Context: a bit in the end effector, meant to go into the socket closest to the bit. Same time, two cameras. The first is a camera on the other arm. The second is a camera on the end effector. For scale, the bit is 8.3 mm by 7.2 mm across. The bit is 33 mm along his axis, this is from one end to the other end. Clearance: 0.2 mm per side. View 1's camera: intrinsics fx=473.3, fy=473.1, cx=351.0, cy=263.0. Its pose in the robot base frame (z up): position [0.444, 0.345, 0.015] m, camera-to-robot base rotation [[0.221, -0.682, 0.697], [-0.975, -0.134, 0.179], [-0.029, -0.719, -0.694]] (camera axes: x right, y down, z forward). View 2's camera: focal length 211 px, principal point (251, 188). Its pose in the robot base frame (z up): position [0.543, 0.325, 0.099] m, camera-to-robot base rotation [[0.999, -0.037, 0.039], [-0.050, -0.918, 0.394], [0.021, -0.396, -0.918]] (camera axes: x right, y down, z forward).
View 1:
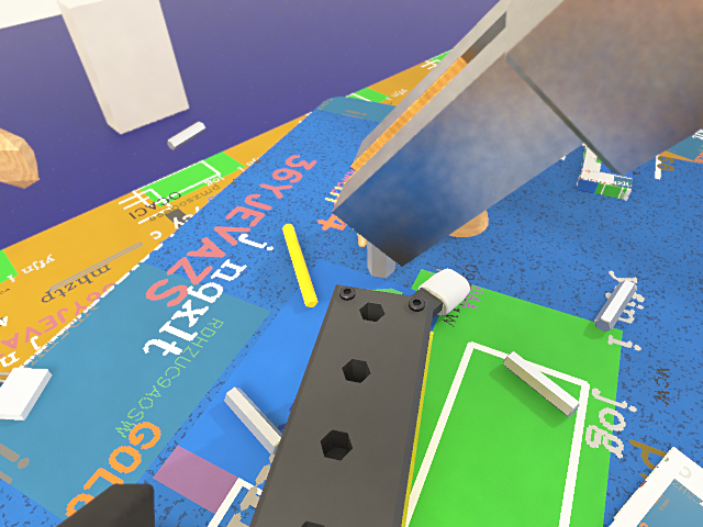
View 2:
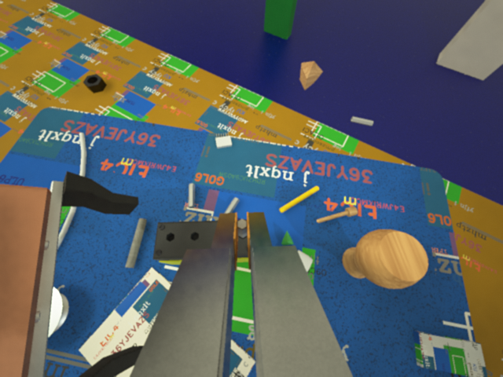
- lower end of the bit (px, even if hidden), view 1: (381, 269)
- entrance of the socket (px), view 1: (372, 311)
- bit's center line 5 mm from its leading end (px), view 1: (381, 257)
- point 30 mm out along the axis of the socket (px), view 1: (372, 242)
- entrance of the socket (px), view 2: (242, 234)
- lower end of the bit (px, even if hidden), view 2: (242, 233)
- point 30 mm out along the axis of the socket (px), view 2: (242, 227)
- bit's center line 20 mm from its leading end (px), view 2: (242, 228)
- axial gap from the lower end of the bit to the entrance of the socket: 19.5 mm
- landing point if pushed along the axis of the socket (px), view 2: (243, 237)
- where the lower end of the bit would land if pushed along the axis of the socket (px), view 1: (380, 312)

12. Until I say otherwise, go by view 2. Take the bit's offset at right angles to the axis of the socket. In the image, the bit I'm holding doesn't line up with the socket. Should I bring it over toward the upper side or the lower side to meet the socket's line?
upper

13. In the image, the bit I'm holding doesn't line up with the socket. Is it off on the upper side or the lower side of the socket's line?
lower

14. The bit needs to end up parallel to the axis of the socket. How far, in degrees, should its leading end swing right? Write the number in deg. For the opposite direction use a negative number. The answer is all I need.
0

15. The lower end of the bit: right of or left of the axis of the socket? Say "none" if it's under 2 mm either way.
none
